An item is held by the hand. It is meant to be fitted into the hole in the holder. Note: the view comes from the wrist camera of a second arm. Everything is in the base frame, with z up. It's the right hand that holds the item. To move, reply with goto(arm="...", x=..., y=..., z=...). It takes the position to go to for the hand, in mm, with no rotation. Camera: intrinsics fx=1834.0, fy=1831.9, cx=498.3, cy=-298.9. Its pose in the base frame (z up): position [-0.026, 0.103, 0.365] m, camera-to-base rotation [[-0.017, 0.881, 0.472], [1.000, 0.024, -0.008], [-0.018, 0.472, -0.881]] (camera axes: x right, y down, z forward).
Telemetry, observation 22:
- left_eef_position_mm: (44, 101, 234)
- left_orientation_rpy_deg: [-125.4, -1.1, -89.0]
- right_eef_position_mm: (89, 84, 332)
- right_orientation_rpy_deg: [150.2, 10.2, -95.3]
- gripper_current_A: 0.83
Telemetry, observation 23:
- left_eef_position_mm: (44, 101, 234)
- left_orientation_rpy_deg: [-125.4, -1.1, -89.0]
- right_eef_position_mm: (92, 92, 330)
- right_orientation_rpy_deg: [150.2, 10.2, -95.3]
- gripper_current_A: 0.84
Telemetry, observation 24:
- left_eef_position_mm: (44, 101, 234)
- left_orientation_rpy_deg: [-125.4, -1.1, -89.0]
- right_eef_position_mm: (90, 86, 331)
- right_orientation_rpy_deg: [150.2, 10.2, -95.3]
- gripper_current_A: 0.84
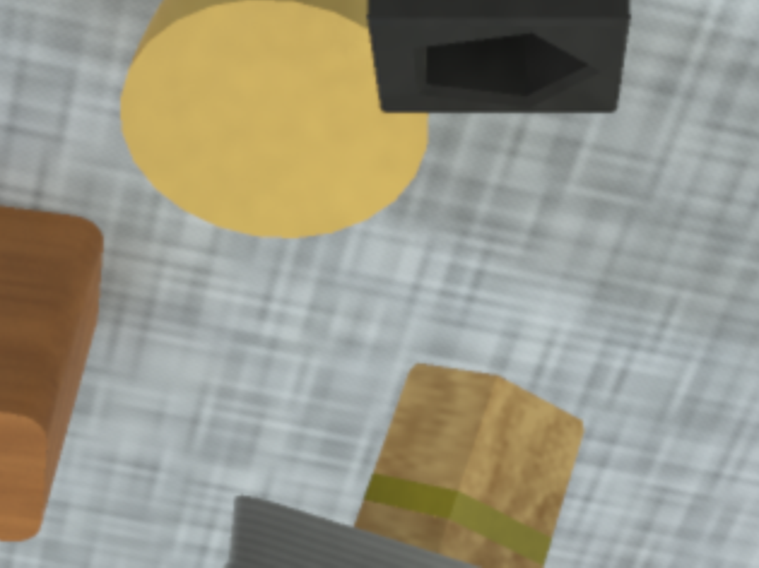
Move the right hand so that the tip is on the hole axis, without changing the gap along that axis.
goto(arm="right", x=90, y=86, z=331)
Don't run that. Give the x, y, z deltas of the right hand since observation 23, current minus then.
(-2, -6, 1)
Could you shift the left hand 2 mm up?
goto(arm="left", x=44, y=101, z=236)
